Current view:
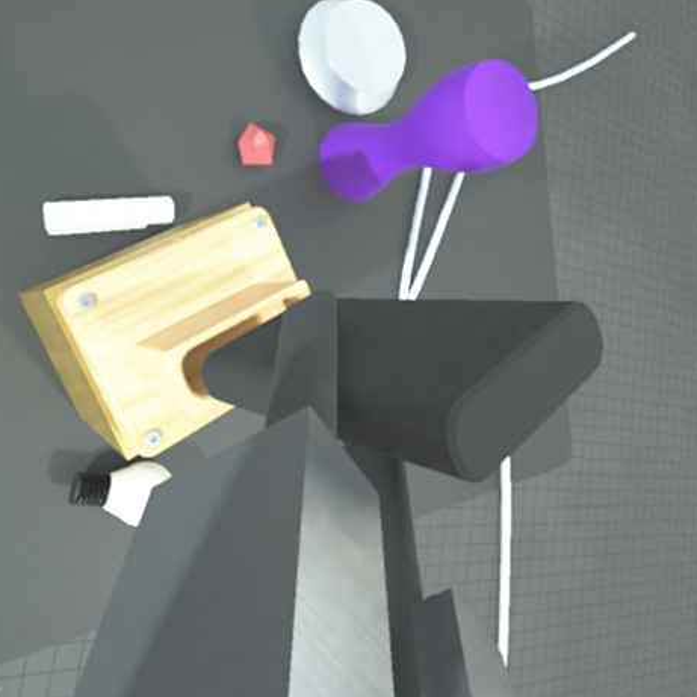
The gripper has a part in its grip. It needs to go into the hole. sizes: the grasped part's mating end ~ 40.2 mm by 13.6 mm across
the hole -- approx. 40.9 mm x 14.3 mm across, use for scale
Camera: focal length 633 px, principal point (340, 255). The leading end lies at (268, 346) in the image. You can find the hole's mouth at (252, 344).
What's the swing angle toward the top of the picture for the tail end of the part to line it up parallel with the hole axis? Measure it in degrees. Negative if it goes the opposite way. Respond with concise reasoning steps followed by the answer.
Leading end at (268, 346)
50 mm back along its center line: (392, 364)
If it were straight, that would be at (376, 362)
The difference has a component of 0.0 px toward the top of the picture
At about 5.11 px/mm, that's 0.0 / 5.11 = 0.0 mm
Its tail end leans asin(0.0 / 50) = 0° that way
=> 0

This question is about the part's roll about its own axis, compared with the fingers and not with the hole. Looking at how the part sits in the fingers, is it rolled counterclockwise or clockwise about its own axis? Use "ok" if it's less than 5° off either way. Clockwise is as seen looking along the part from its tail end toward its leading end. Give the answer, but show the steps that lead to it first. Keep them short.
Across its leading end, its midline runs from (260, 327) to (276, 366)
Square in the fingers, that would run from (255, 330) to (280, 362)
So it's rolled about 15° clockwise
=> clockwise

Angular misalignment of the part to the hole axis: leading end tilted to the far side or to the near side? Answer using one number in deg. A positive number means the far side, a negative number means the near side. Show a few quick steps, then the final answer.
If it were straight, the part would be seen about 25° from end-on
It's seen about 30° from end-on
Its tail end leans 30 - 25 = 5° to the far side, so its leading end points to the near side
=> -5

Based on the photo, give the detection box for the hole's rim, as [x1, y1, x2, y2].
[183, 296, 314, 396]

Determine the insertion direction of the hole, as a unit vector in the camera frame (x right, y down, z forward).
[-0.52, 0.06, 0.85]

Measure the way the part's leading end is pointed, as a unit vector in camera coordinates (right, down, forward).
[-0.59, 0.05, 0.81]

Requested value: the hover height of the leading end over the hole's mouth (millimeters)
10.4

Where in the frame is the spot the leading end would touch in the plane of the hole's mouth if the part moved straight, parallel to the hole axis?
(252, 344)
